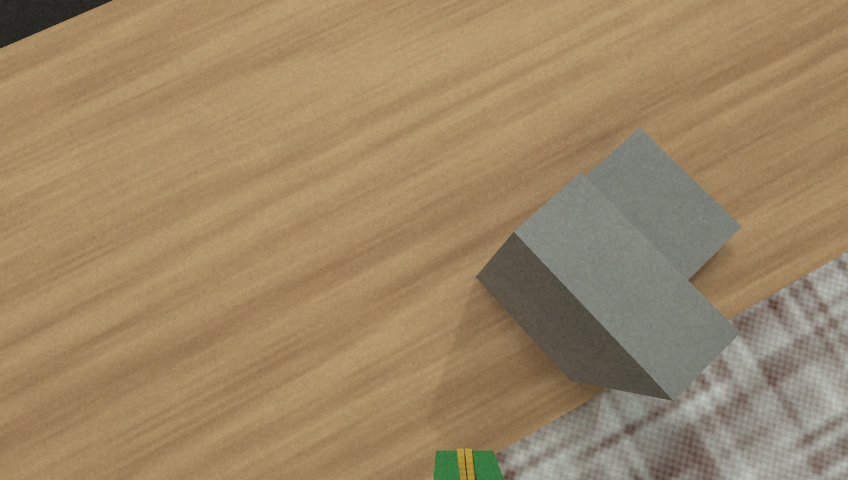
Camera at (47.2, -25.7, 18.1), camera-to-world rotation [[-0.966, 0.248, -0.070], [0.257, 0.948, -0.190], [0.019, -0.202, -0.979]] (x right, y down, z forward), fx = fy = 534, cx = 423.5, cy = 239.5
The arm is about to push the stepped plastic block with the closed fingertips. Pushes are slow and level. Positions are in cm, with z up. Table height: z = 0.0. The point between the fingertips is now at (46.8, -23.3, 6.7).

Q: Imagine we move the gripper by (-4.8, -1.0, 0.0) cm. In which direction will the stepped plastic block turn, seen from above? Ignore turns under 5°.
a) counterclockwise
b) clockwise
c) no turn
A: a

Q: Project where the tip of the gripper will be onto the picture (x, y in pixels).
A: (670, 354)

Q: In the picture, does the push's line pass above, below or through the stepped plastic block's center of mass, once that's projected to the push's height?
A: Below it

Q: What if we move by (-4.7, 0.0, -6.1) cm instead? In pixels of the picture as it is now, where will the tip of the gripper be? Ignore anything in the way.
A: (587, 383)

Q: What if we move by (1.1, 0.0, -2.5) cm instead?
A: (408, 456)

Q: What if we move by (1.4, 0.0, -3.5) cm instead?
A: (400, 451)

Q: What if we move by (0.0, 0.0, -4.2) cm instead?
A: (449, 433)

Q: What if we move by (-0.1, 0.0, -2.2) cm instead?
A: (457, 444)

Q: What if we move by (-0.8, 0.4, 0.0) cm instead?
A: (505, 475)
